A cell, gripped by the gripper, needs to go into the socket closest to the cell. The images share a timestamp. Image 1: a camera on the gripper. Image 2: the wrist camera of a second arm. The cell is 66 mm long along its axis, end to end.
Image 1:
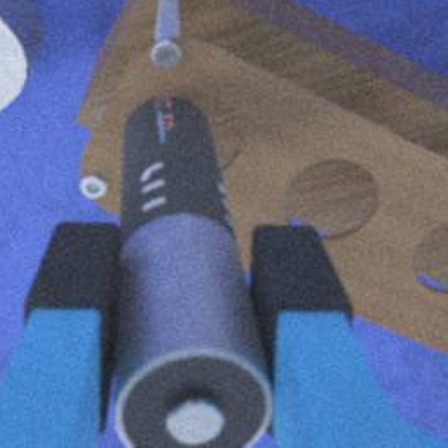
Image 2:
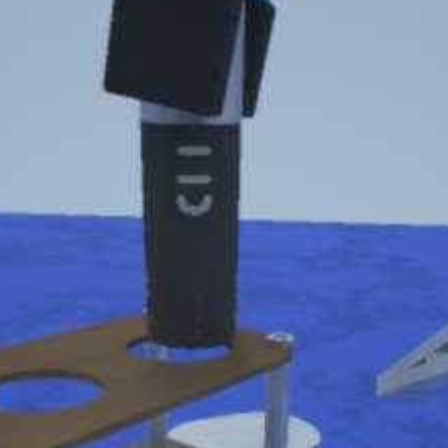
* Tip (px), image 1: (166, 134)
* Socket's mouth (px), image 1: (192, 137)
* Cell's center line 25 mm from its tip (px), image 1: (173, 205)
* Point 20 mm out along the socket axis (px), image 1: (195, 193)
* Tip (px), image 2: (191, 335)
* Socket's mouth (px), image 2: (179, 345)
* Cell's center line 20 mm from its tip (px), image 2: (191, 235)
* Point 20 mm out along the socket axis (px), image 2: (178, 242)
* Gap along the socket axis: 0.7 mm
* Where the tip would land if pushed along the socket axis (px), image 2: (191, 338)
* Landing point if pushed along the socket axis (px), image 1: (166, 133)

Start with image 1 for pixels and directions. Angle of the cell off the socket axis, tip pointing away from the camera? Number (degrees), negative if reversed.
+1

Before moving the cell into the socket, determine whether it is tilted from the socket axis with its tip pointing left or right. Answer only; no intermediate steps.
Left

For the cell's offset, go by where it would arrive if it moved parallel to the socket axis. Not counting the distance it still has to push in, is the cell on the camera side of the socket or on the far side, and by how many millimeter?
On the camera side, 1.2 mm.
